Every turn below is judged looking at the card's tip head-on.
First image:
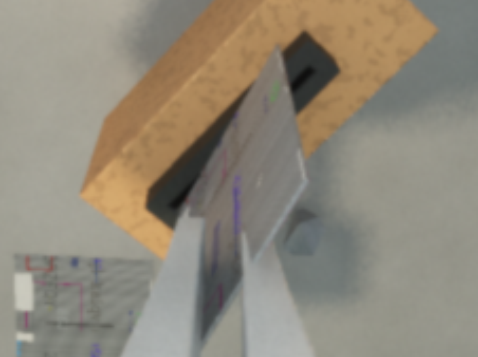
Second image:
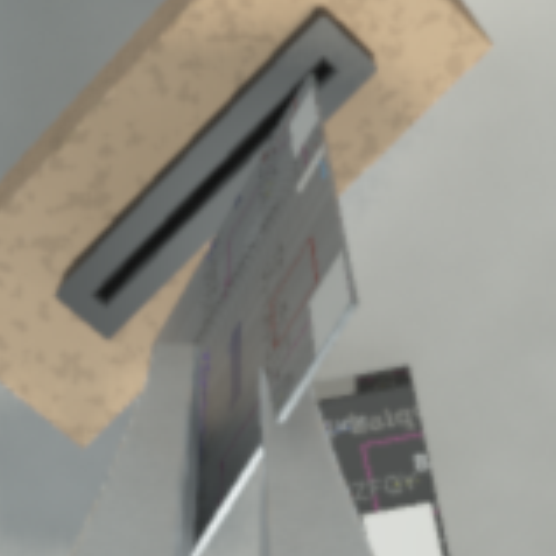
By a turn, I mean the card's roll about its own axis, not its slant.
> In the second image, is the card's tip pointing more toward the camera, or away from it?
away
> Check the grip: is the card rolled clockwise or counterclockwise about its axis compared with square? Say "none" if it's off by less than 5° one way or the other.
counterclockwise
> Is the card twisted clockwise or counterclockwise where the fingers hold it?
counterclockwise
